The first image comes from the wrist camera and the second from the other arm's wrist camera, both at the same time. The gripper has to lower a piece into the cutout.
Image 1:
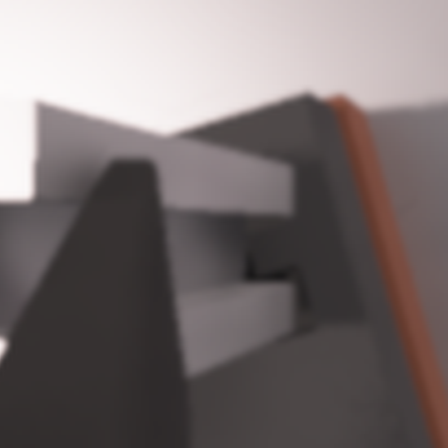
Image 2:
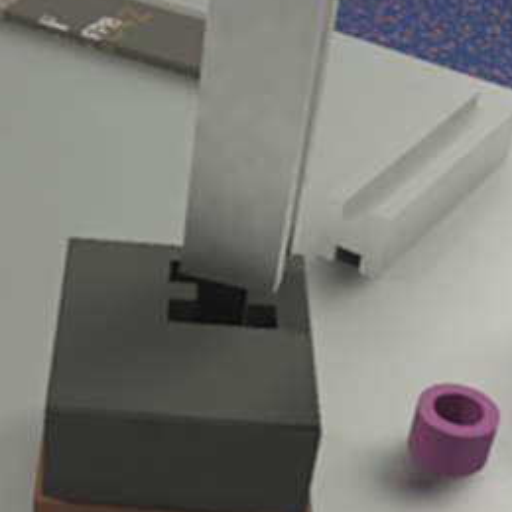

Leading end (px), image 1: (211,247)
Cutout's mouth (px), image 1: (209,267)
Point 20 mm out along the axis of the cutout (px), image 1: (161,273)
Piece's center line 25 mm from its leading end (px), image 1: (145,251)
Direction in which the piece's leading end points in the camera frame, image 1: [0.00, 0.13, 0.99]
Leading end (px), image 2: (239,258)
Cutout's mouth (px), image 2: (221,293)
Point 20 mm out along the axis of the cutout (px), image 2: (234,200)
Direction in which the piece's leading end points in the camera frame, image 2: [-0.03, 0.78, 0.62]
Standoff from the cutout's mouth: 6.9 mm
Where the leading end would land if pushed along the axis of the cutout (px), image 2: (234,289)
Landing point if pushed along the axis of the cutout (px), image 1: (226,246)
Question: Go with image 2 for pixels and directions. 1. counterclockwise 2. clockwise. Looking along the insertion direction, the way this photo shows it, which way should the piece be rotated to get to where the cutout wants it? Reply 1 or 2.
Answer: 1
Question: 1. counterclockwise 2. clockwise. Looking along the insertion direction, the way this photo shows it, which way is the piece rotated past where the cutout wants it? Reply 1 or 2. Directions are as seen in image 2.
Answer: 2
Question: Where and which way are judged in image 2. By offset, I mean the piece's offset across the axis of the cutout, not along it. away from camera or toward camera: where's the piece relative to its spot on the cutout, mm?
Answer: away from camera, 1.9 mm
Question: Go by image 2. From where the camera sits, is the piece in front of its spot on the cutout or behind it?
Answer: behind
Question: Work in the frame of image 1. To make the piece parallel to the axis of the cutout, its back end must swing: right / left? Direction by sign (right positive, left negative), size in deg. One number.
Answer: 0
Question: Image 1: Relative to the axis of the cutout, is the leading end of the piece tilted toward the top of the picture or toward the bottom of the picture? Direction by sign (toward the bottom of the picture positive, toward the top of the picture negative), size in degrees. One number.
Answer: 0
